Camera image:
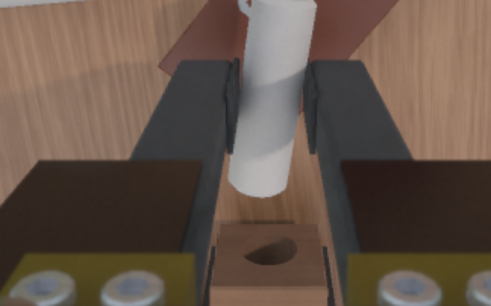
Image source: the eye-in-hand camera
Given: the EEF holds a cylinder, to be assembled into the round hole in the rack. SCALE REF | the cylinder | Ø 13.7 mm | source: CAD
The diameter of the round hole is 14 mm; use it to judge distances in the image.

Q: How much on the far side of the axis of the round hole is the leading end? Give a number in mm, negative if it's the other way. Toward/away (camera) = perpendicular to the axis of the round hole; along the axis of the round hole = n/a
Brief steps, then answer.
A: Leading end at [256, 185], round hole at [269, 248]
Gap along the axis ≈ 19.2 mm
Pushed straight in, it lands at [257, 257]
Its miss has a component of 8.3 px to the near side
Scale that way ≈ 2.31 px/mm
Offset = 8.3 / 2.31 = 3.6 mm
Final answer: -3.6
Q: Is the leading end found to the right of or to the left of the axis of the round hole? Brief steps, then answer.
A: Leading end at [256, 185], round hole at [269, 248]
Gap along the axis ≈ 19.2 mm
Pushed straight in, it lands at [257, 257]
Its miss has a component of 11.8 px left
Scale that way ≈ 4.11 px/mm
Offset = 11.8 / 4.11 = 2.9 mm
Final answer: Left
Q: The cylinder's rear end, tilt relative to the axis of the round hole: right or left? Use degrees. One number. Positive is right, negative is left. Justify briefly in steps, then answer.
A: Leading end at [256, 185]
30 mm back along its center line: [275, 62]
If it were straight, that would be at [255, 61]
The difference has a component of 19.5 px right
At about 4.6 px/mm, that's 19.5 / 4.6 = 4.2 mm
Its rear end leans asin(4.2 / 30) = 8° that way, so its leading end points left
Final answer: 8
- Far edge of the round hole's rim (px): [268, 233]
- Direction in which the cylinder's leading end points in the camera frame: [-0.14, 0.94, 0.32]
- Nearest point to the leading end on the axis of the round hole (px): [268, 178]
